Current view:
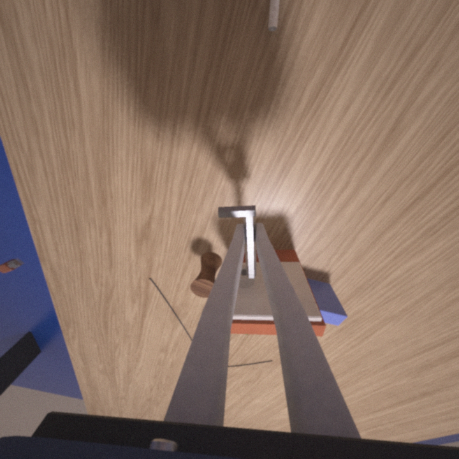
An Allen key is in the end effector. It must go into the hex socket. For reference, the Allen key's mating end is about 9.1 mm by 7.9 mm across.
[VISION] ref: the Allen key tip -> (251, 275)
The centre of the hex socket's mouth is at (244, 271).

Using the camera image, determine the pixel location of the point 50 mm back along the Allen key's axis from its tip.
(249, 228)
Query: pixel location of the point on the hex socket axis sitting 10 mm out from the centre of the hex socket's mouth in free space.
(244, 264)
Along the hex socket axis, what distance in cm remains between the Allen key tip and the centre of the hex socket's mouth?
0.47 cm
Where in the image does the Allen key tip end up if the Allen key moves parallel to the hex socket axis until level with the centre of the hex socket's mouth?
(251, 279)
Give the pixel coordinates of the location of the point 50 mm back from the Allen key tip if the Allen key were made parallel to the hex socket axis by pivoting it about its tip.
(249, 228)
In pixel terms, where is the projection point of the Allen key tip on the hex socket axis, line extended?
(244, 268)
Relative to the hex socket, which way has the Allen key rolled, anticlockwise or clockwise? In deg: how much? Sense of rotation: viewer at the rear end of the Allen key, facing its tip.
Unclear from this view: somewhere between 30° clockwise and 5° anticlockwise. A closer look or another angle would help.
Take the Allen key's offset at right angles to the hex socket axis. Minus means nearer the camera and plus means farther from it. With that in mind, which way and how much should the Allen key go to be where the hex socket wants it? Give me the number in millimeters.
+9.7 mm
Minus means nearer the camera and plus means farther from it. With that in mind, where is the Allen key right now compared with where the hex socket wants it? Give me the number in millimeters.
-9.7 mm
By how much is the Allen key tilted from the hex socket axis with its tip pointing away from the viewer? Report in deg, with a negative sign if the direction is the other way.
0
